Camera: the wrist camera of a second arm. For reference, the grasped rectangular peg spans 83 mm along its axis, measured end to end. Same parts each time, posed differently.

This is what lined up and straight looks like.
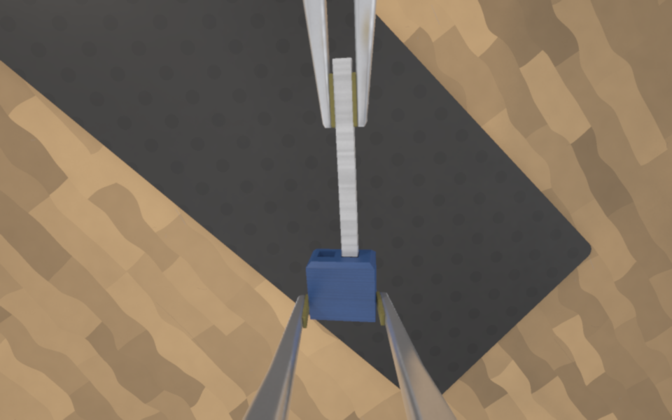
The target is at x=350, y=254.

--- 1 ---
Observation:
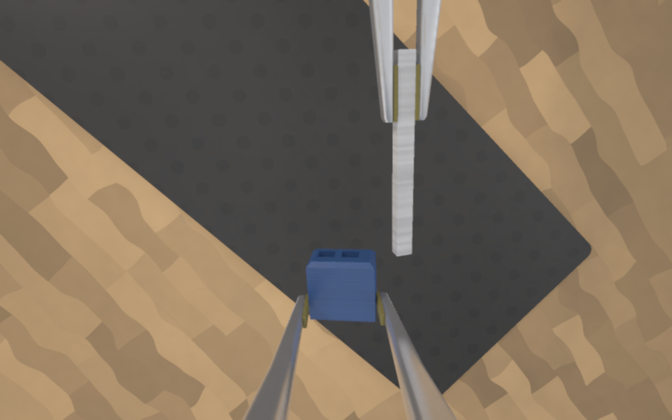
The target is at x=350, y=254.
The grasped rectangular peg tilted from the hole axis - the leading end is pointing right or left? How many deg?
0.0 degrees

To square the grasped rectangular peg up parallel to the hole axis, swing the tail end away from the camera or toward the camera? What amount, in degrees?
0.0 degrees

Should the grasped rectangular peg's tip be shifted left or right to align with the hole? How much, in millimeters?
Left, 23.2 mm

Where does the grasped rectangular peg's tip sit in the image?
x=401, y=252

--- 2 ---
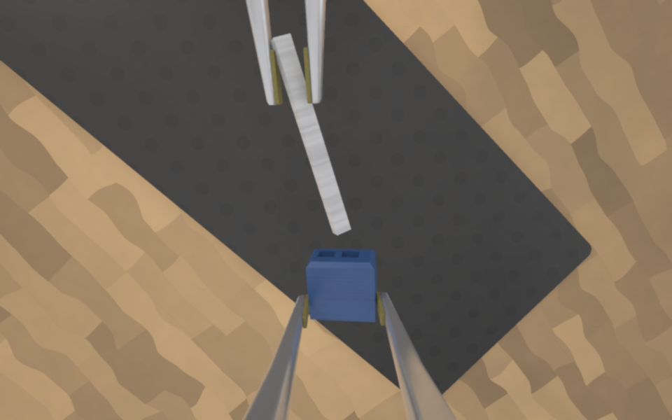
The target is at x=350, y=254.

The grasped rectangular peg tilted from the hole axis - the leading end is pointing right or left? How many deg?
Right, 14.1 degrees

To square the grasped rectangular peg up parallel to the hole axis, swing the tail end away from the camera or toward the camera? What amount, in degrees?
Toward, 2.4 degrees

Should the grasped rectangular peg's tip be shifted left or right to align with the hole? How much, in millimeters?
Right, 3.3 mm

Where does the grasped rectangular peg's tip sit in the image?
x=342, y=231

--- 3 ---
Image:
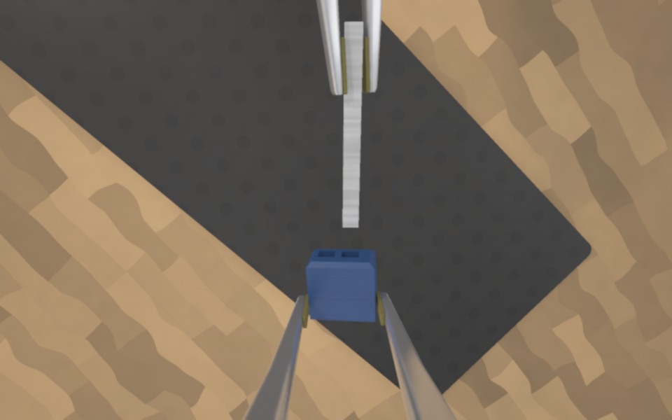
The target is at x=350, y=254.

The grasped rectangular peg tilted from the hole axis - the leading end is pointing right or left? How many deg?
Left, 2.9 degrees

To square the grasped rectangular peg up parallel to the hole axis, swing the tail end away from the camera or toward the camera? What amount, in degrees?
Away, 0.6 degrees

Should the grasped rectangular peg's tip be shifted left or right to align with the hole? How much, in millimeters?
Left, 0.6 mm

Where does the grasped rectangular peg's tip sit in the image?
x=350, y=225

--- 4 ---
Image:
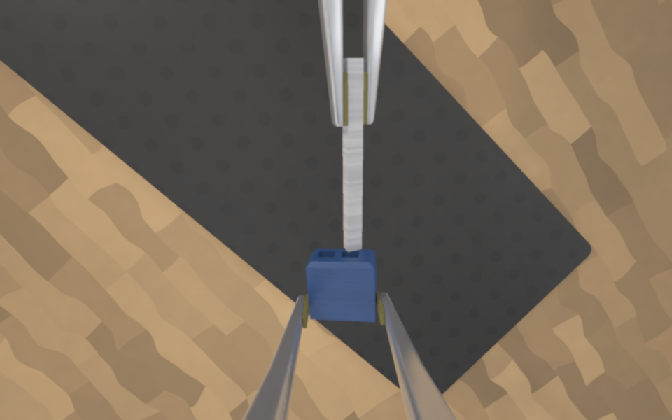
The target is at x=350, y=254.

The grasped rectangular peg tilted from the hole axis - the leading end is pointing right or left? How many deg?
Left, 1.9 degrees

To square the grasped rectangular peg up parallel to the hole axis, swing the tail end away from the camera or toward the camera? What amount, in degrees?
Away, 0.9 degrees

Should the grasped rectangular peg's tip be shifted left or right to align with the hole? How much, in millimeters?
Left, 1.2 mm

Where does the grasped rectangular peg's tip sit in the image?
x=352, y=248

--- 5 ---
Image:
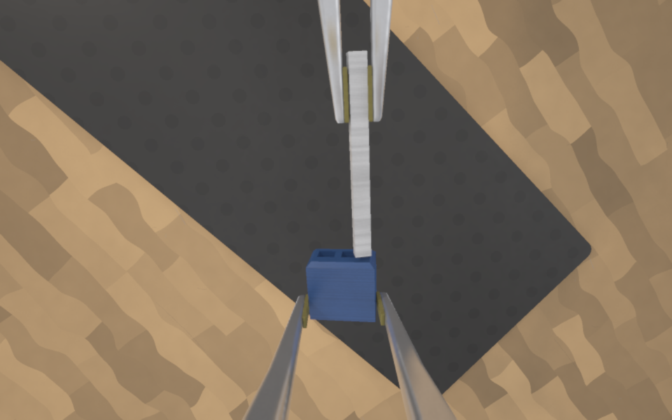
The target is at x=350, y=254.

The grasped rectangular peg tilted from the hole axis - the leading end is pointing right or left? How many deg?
0.0 degrees

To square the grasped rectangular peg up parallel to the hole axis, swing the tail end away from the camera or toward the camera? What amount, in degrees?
Toward, 1.6 degrees

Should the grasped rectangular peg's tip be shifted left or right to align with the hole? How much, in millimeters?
Left, 5.4 mm

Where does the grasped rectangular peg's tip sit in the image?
x=362, y=254

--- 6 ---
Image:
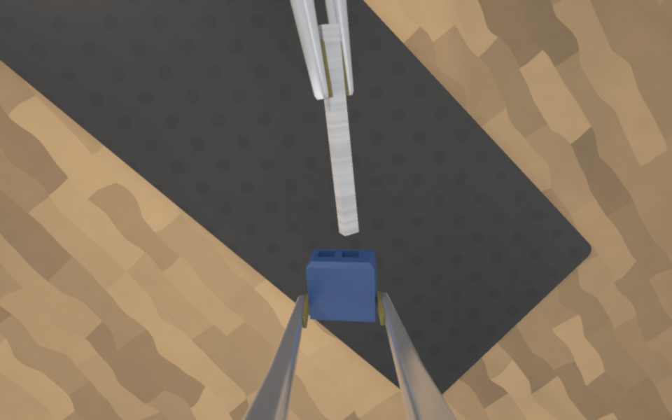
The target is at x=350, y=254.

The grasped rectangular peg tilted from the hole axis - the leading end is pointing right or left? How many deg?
Right, 3.4 degrees

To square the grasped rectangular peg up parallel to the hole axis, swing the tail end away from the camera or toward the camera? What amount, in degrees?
Toward, 0.3 degrees

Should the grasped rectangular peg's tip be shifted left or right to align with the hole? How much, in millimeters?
Right, 0.2 mm

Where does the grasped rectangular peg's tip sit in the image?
x=349, y=232

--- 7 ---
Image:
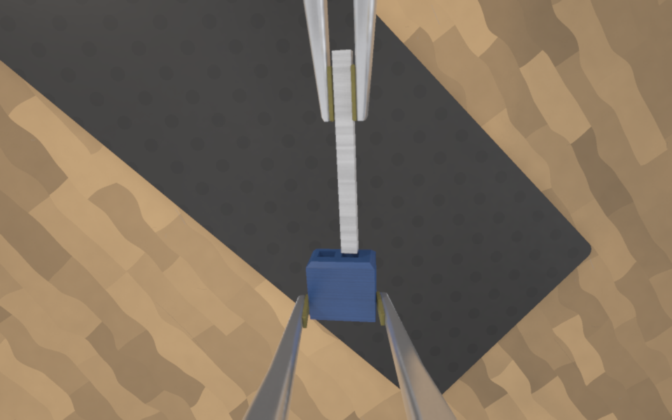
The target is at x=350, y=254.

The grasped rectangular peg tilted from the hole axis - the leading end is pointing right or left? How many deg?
Left, 0.1 degrees

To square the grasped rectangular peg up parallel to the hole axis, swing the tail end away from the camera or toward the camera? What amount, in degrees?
0.0 degrees

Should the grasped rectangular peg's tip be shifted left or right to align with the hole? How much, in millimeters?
Right, 0.1 mm

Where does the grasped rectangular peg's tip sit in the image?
x=350, y=250
